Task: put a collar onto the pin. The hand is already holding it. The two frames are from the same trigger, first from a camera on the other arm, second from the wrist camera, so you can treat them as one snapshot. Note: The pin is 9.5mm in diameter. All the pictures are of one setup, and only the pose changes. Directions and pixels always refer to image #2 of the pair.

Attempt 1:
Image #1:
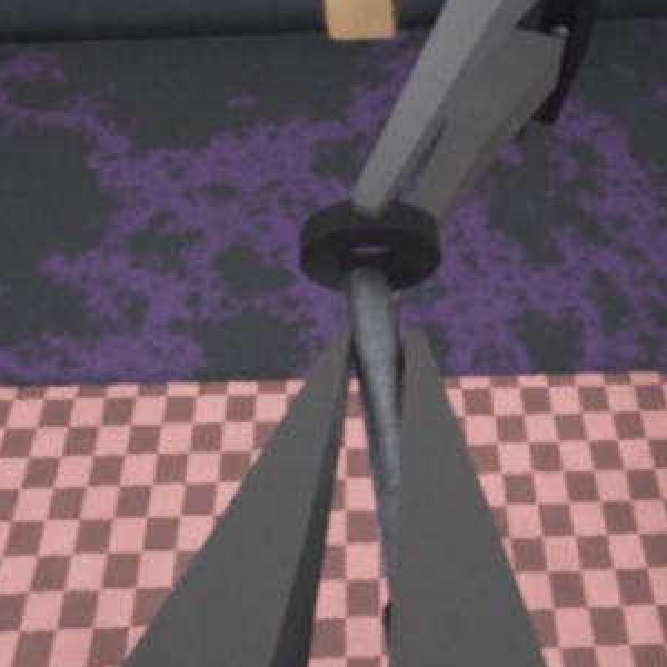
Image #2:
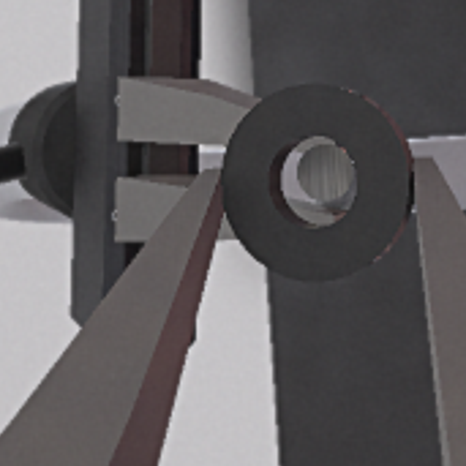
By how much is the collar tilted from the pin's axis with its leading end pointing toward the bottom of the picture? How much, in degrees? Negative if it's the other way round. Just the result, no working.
-7

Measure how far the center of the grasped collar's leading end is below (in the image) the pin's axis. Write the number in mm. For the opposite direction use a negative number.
1.7

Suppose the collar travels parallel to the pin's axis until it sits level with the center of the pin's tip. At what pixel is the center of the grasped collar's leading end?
(325, 182)

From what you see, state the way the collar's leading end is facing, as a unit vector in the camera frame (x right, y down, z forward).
[0.26, 0.11, 0.96]

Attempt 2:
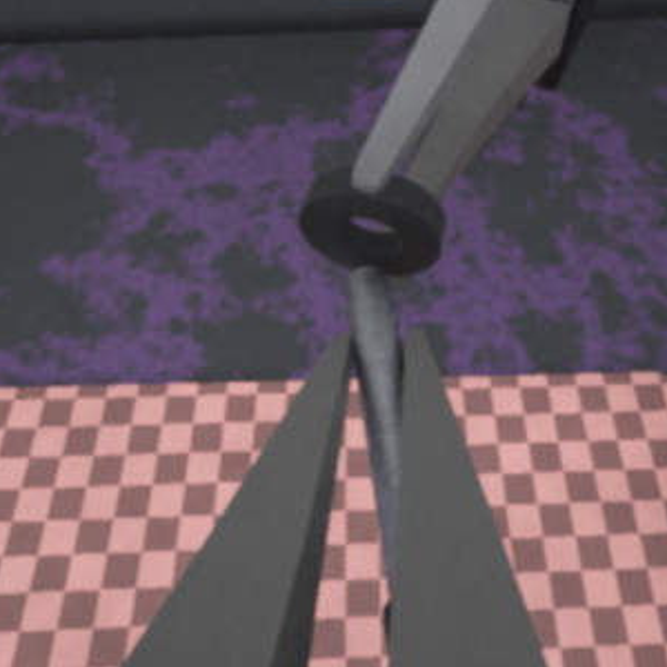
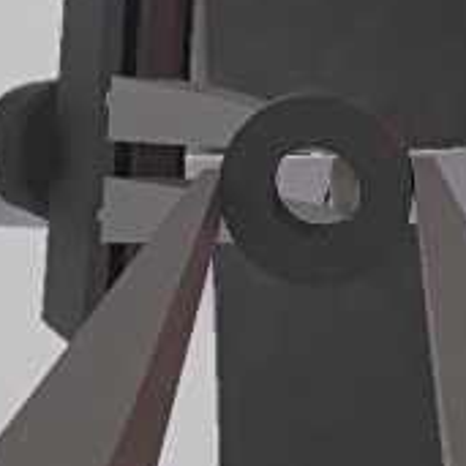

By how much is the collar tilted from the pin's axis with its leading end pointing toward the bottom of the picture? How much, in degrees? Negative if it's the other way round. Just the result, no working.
-21

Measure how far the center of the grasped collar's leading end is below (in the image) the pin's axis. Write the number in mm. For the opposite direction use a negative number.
1.9

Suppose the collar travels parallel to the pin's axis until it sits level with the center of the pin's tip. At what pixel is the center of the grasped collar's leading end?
(320, 185)

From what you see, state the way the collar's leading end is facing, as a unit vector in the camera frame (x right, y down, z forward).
[0.13, -0.13, 0.98]

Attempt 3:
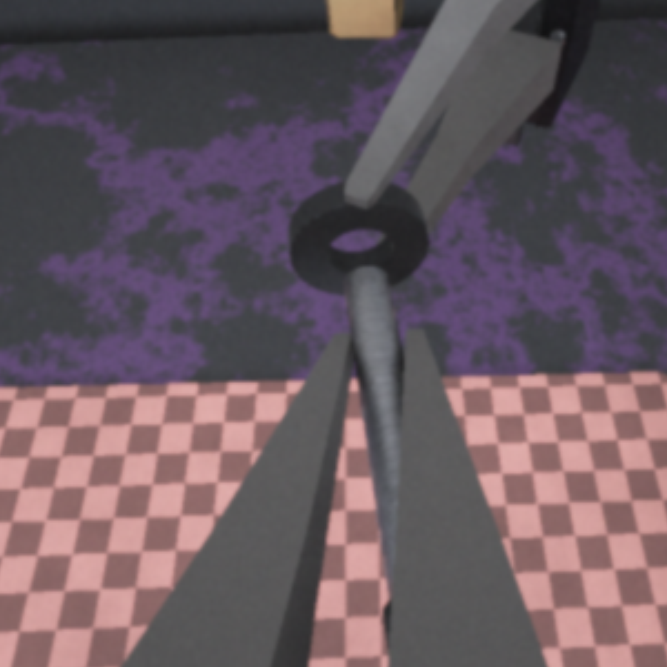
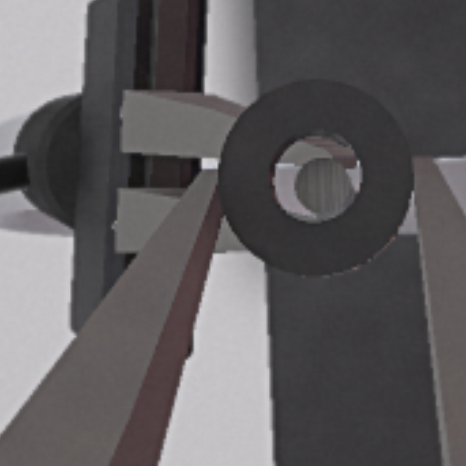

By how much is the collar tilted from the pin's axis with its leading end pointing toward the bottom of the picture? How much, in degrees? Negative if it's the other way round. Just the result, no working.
0

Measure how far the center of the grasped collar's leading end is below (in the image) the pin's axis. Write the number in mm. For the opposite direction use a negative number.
0.0

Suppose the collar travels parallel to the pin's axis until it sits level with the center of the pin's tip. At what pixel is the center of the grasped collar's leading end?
(322, 185)

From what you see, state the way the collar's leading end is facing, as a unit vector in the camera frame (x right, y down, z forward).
[0.07, 0.25, 0.97]
